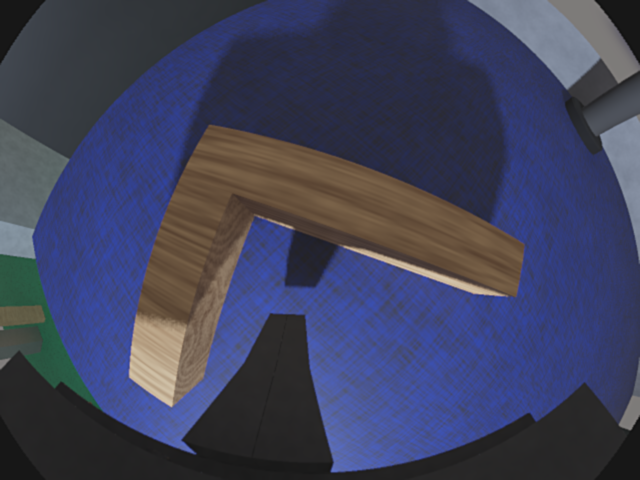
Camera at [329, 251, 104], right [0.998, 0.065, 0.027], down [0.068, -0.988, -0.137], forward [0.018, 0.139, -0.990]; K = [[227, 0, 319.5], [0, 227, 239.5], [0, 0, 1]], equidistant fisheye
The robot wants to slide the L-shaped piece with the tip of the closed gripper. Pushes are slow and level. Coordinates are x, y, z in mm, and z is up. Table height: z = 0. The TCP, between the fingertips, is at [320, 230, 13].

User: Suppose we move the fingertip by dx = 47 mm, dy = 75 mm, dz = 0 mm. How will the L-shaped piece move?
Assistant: It slides, and turns counterclockwise by about 20° (seen from above).

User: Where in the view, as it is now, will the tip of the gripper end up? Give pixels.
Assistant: [402, 159]

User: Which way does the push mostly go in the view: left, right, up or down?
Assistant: up
